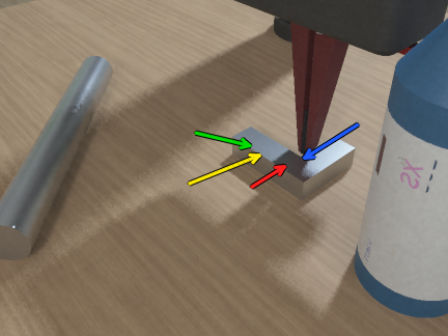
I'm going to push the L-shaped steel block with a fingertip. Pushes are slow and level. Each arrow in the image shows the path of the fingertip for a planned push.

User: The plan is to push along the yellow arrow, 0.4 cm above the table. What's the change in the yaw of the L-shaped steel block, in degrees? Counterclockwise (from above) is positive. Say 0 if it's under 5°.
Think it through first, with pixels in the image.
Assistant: The push goes from (189, 183) to (259, 155).
In the image, it goes mostly right.
The center of mass is at (292, 161).
The push's line passes above the center of mass.
Pushing right, above the center of mass, turns it clockwise.
Answer: -16
